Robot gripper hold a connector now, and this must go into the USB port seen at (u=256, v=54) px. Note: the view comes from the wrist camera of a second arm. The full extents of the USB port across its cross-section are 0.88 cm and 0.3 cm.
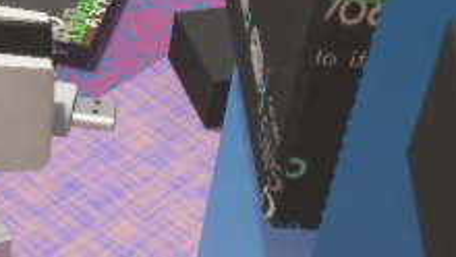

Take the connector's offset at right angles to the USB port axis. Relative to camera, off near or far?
Far

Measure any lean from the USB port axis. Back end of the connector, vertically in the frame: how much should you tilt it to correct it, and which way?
5°, down

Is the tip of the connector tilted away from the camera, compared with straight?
No

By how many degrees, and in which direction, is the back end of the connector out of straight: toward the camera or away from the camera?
7°, away from the camera

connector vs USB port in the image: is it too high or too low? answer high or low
low

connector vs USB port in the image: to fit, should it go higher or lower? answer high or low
high

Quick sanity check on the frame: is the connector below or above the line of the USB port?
Below
